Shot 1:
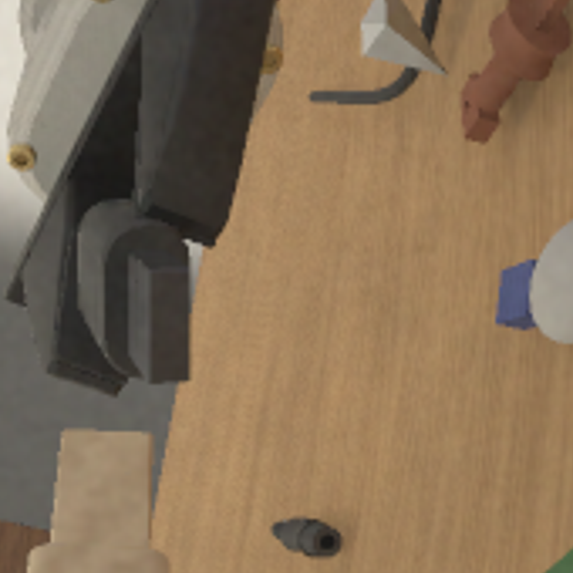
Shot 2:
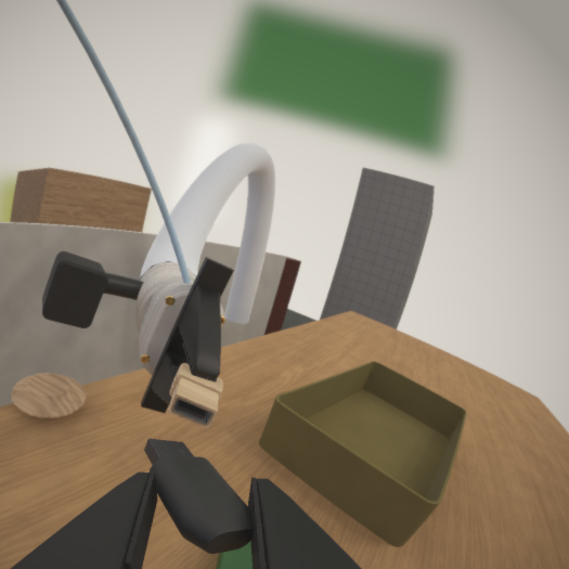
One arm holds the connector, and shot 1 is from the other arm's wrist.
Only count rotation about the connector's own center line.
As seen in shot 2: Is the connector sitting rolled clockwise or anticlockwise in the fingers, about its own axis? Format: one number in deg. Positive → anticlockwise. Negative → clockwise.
-22
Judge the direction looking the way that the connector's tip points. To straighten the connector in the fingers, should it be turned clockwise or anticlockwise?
Anticlockwise
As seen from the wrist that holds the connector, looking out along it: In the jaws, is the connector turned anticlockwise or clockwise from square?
Clockwise
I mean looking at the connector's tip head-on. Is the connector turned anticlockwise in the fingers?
Yes
